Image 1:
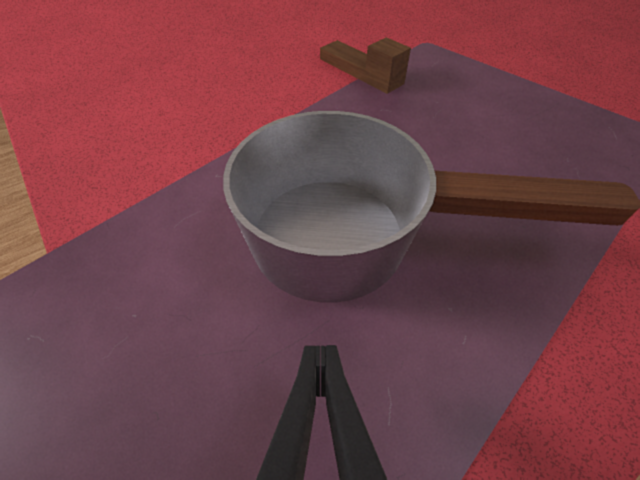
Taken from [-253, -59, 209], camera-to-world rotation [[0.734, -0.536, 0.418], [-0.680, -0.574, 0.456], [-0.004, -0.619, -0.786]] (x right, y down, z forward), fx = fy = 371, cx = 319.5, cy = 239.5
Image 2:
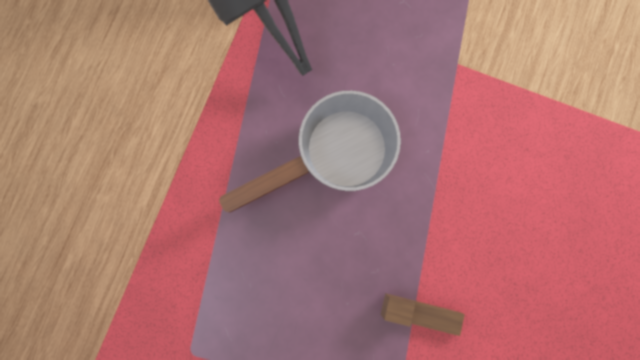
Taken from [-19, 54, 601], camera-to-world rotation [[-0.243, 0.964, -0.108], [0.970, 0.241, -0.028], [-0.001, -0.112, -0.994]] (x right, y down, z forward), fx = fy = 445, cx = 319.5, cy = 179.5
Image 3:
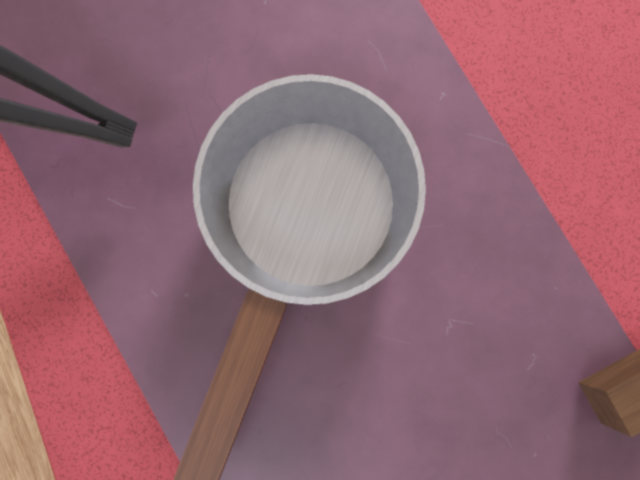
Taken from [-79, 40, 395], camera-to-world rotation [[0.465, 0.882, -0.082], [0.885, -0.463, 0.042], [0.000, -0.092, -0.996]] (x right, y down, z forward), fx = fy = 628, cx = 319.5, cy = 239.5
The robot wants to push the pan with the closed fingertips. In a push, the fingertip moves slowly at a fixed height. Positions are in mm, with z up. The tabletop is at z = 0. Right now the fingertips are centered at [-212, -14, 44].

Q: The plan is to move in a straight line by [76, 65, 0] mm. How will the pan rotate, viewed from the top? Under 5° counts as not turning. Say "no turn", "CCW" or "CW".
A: no turn
